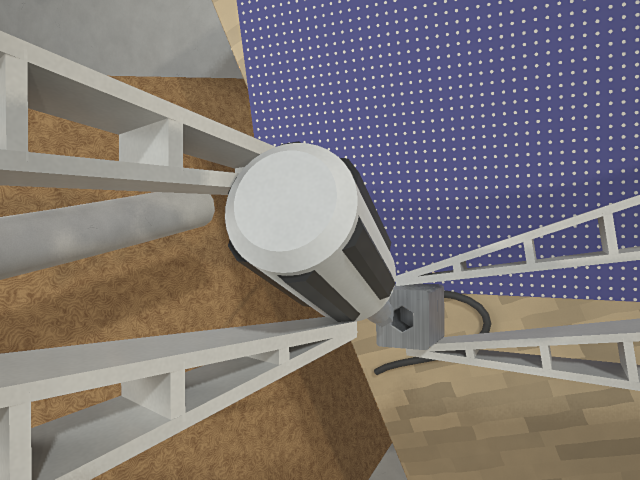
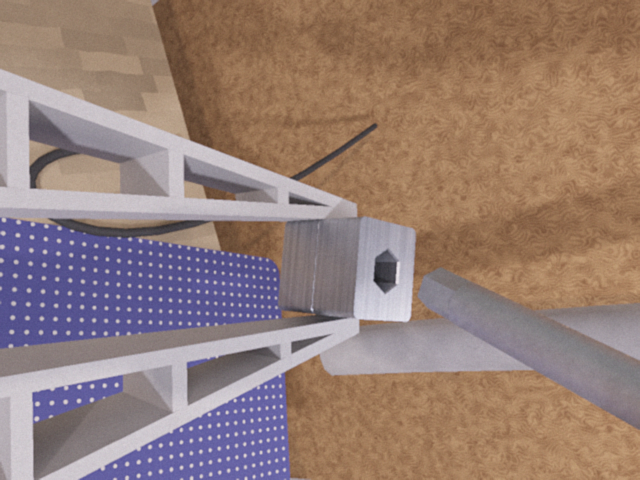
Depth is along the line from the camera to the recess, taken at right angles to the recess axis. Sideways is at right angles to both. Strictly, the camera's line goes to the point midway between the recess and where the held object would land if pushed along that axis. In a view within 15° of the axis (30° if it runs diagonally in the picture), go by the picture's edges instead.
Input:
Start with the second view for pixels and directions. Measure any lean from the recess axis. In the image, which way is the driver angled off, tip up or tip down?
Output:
Tip up
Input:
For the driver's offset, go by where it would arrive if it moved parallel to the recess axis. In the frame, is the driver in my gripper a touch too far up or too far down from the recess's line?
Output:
down
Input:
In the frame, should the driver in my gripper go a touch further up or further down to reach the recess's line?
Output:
up
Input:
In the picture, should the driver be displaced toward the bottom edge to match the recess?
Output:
No
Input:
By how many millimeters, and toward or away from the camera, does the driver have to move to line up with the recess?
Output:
4.3 mm toward the camera.
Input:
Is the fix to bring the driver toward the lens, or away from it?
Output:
Toward the lens, 4.3 mm.
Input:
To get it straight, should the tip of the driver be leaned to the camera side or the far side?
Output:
Lean it 11.6° to the camera side.
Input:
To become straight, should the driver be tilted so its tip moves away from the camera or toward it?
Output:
It should be tilted so its tip moves toward the camera.
